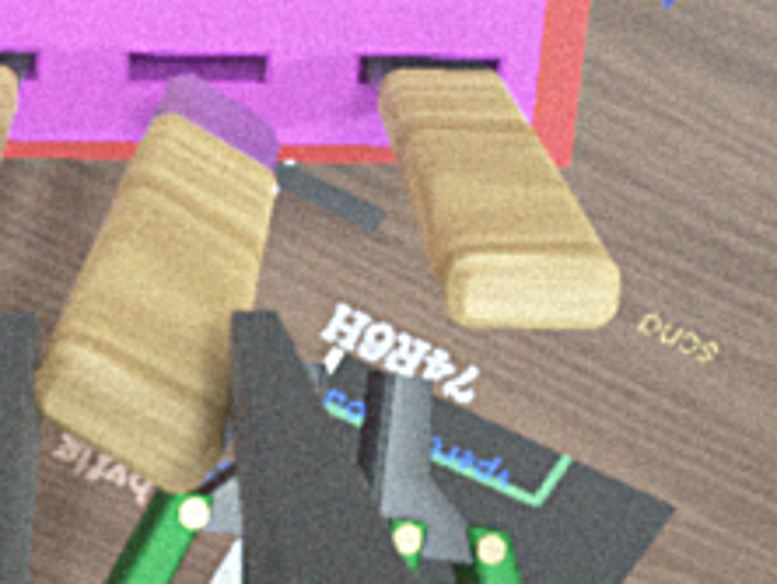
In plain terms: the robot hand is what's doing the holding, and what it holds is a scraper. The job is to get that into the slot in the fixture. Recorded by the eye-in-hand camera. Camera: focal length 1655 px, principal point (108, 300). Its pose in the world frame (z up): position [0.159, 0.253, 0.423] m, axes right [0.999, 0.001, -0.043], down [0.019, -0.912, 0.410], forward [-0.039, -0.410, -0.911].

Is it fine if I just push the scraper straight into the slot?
Not yet. Tilt the scraper's back end 6.7° right, pivoting on its tip. Roll it 29.5° counterclockwise, as seen from its back end. Move the scraper 5.1 mm left. Then guide it straight in.
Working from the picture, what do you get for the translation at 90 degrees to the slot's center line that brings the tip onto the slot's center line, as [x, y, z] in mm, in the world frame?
[-5.1, -0.2, 0.0]
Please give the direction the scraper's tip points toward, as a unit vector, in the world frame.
[0.12, 0.00, -0.99]
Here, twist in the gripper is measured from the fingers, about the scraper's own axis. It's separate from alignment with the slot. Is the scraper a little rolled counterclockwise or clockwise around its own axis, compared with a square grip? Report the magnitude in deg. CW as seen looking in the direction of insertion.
30.6° clockwise
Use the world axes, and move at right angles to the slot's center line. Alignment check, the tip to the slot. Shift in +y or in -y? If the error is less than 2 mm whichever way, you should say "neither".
neither
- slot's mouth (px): (196, 69)
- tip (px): (229, 98)
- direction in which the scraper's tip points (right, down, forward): [0.16, -0.40, 0.90]
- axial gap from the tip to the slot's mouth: 17.1 mm
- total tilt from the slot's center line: 6.7°
